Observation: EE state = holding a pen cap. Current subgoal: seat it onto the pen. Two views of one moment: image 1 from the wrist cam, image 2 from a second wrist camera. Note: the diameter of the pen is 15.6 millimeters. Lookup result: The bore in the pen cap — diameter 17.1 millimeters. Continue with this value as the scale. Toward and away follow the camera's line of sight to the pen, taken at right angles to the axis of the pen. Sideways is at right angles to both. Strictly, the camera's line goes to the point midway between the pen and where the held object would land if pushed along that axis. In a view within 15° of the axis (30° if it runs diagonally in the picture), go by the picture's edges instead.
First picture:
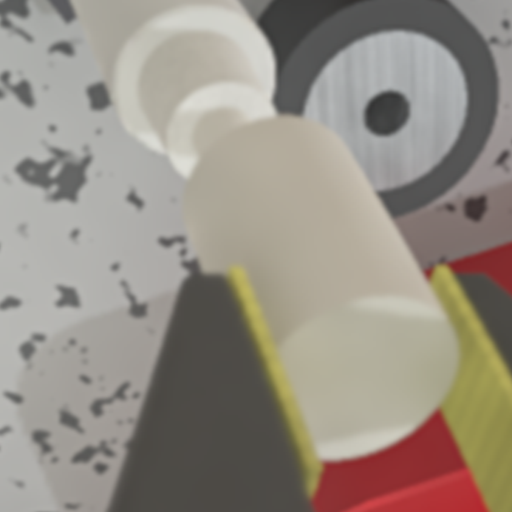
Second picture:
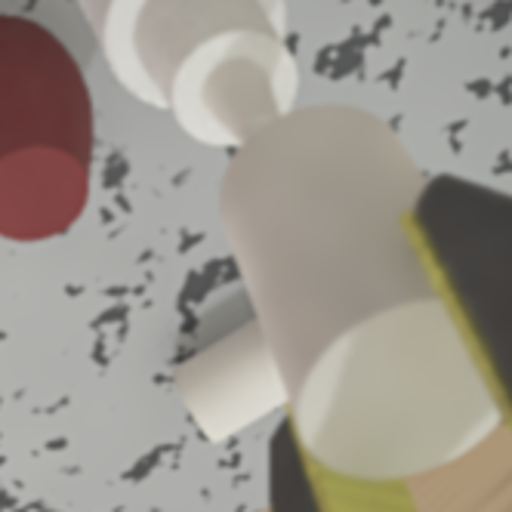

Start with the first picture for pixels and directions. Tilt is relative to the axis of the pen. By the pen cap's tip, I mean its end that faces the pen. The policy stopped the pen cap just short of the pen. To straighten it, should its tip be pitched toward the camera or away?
Its tip should be pitched away from the camera.
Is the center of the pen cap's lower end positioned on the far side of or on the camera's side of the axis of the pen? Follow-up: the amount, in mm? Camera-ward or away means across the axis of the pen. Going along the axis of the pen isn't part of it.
2 mm to the camera's side
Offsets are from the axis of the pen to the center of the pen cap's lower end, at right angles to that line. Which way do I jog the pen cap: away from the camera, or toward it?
away
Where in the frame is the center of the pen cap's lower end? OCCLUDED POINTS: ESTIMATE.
[269, 193]
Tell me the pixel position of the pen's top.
[243, 174]
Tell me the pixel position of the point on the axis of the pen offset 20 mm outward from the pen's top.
[294, 275]
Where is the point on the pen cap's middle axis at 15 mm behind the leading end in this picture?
[312, 281]
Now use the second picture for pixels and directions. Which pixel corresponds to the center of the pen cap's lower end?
[314, 189]
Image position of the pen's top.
[263, 134]
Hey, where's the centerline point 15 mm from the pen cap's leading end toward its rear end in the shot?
[361, 284]
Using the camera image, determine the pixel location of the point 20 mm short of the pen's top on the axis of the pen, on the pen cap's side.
[333, 252]
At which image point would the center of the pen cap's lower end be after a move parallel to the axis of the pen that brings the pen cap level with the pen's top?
[285, 141]
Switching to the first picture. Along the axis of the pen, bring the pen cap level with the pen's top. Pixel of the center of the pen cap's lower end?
[248, 153]
